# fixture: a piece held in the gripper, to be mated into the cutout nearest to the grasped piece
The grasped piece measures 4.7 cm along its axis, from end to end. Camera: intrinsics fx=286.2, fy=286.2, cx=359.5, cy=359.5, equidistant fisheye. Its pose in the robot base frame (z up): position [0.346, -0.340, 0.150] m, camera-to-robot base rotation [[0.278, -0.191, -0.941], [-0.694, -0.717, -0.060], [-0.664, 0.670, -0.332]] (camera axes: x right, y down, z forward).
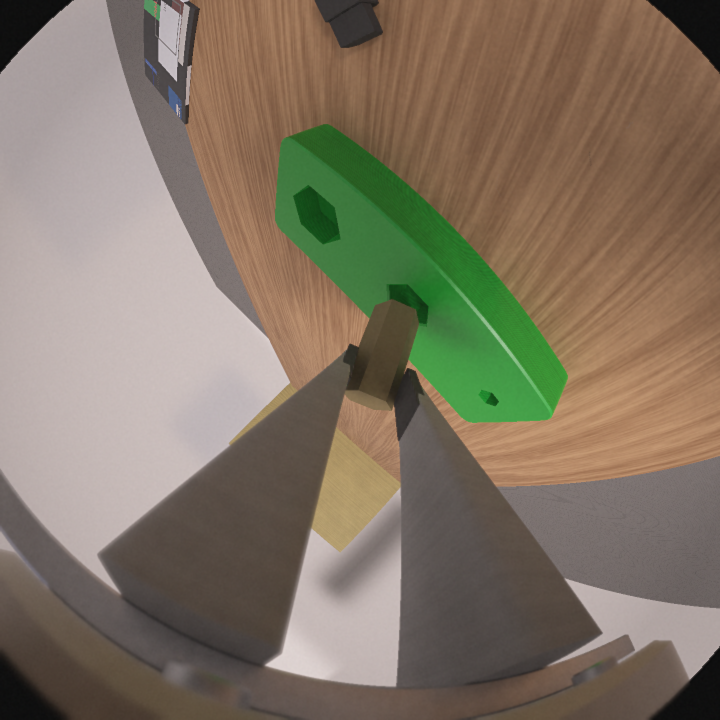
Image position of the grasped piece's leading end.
(397, 314)
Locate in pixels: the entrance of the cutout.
(406, 305)
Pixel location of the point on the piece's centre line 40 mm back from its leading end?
(372, 385)
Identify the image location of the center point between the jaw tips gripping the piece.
(376, 372)
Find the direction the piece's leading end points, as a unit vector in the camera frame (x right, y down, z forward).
[0.34, -0.87, 0.37]
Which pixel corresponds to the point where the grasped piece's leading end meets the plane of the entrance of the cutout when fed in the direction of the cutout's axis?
(406, 305)
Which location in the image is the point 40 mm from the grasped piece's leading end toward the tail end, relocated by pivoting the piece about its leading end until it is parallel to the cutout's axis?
(343, 368)
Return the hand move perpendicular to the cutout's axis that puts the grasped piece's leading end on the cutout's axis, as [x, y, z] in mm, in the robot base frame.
[-0.1, 0.0, 0.0]
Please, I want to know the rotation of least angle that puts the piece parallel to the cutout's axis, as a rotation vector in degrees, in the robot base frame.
[-21, -5, 0]
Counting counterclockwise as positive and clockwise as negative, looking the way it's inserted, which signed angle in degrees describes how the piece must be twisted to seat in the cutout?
-9°
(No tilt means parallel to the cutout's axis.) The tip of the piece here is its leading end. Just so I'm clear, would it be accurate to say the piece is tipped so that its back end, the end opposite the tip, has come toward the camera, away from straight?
Yes
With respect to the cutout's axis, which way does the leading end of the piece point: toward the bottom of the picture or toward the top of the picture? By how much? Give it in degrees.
Up, 22 deg
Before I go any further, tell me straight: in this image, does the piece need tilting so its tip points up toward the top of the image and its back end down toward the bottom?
No
